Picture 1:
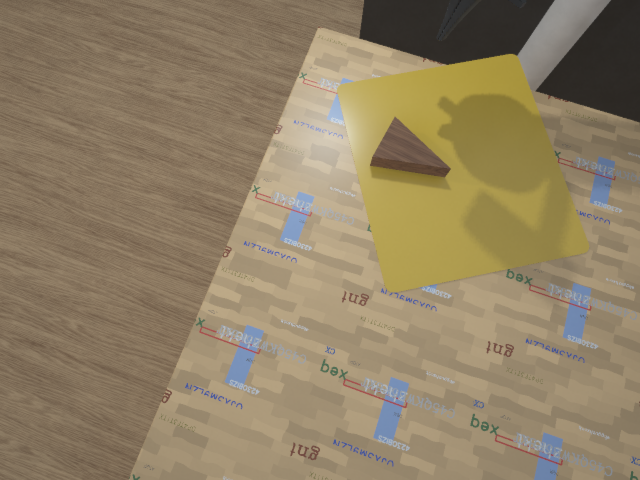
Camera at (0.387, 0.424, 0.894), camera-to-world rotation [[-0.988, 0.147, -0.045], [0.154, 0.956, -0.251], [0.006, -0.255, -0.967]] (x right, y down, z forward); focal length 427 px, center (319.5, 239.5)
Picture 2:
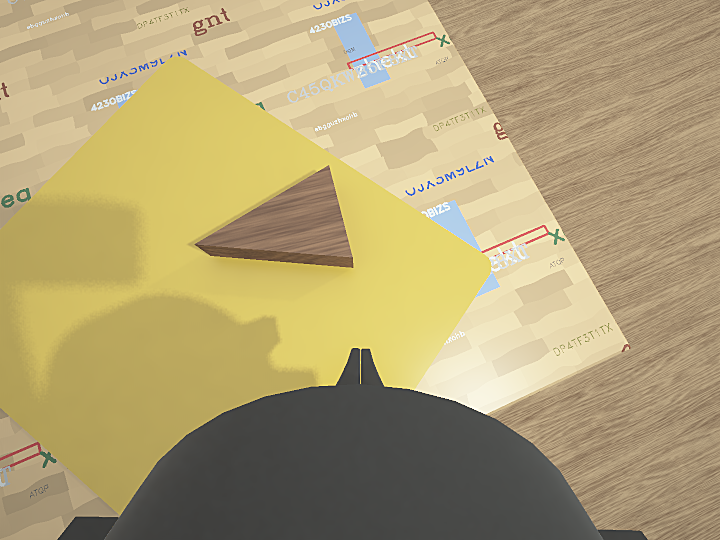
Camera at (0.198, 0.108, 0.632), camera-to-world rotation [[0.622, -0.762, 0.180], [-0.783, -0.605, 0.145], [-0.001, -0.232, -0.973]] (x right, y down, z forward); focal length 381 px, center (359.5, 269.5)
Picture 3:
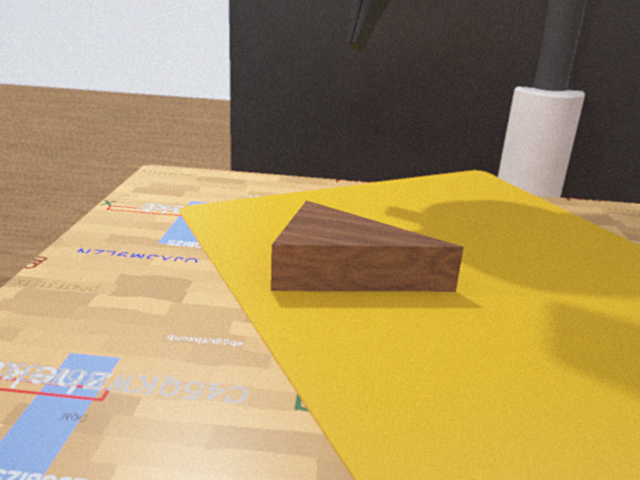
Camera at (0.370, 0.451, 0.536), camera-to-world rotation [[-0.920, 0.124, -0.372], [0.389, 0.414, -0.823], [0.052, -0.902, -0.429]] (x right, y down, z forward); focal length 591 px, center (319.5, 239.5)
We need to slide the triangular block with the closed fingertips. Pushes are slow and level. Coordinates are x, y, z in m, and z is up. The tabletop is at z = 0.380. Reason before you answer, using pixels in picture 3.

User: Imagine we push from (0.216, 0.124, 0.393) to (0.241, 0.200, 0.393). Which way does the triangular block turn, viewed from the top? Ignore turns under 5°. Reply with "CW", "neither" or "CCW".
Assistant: Center of mass: (344, 251)
Path: (329, 202) to (344, 257)
Looking along the push, its line passes 0.001 m right of the center of mass.
The fingertip meets that side 38° from head-on, so it slides along it, and the force ends up right of the center of mass.
That turns it counterclockwise.
Answer: CCW
